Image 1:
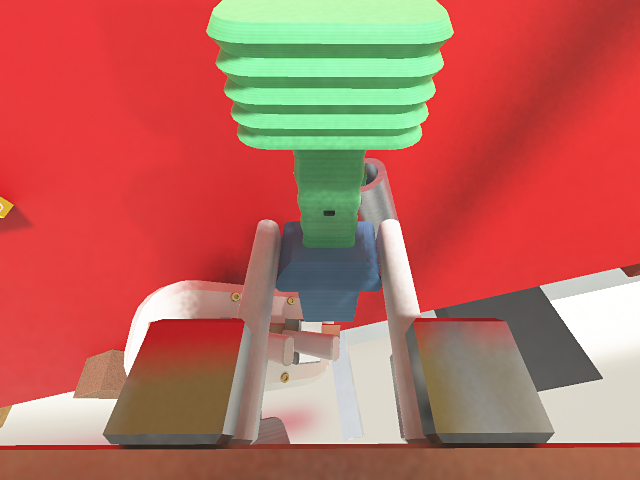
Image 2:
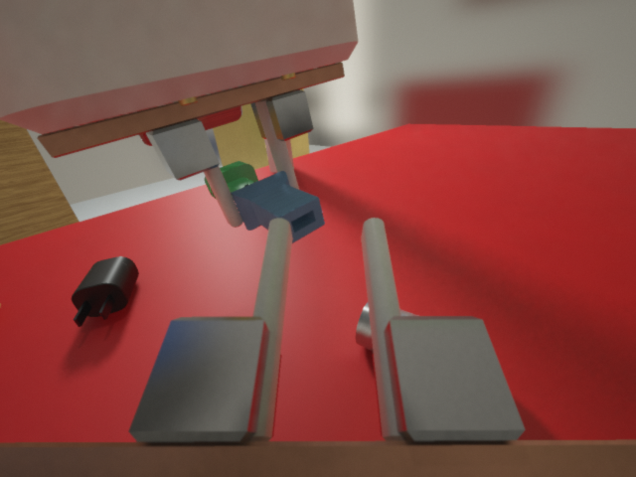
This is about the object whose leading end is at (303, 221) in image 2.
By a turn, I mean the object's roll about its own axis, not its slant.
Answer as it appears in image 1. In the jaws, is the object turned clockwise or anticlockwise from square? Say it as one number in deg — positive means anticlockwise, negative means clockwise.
0
